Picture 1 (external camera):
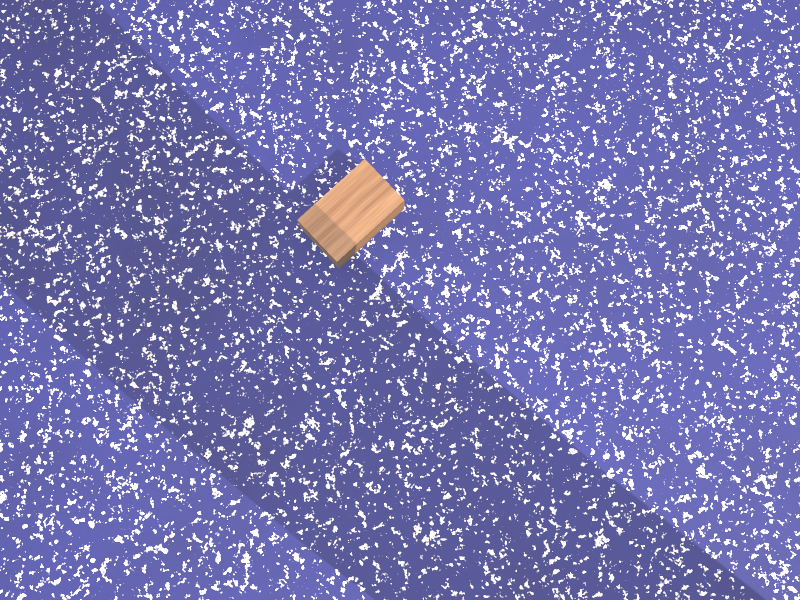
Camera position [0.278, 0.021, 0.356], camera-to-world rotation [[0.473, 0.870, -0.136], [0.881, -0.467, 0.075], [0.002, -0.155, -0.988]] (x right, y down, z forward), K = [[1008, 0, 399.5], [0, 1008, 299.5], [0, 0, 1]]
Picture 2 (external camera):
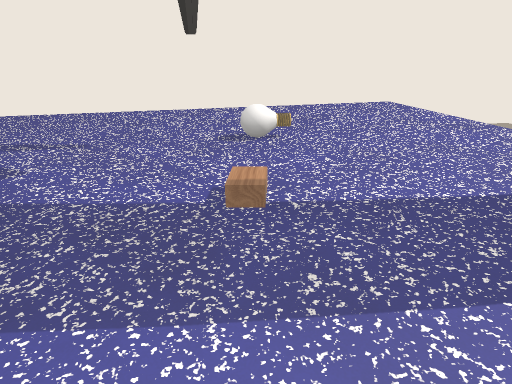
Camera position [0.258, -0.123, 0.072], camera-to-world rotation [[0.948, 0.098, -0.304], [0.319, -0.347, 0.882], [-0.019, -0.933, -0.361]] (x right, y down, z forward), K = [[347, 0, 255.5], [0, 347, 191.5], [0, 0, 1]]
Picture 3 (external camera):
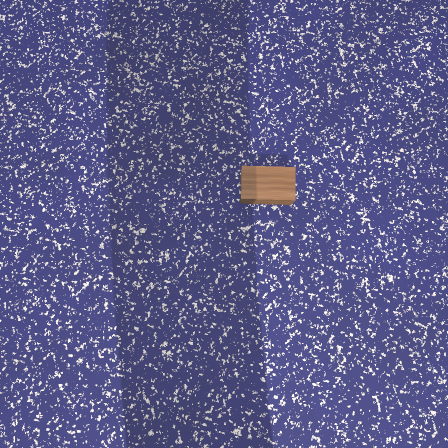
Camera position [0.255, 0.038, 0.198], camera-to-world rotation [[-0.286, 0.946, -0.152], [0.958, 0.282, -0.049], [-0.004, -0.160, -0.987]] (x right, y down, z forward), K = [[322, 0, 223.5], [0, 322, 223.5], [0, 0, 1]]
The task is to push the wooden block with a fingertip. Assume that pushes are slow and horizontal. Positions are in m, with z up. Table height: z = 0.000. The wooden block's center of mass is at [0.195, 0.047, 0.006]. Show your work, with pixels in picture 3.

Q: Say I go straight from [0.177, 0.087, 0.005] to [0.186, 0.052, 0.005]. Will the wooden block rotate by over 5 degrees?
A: Center of mass: [267, 185]
Path: [336, 177] to [278, 176]
Looking along the push, its line passes 0.007 m right of the center of mass.
Pushing on the right turns it counterclockwise.
Answer: Yes.
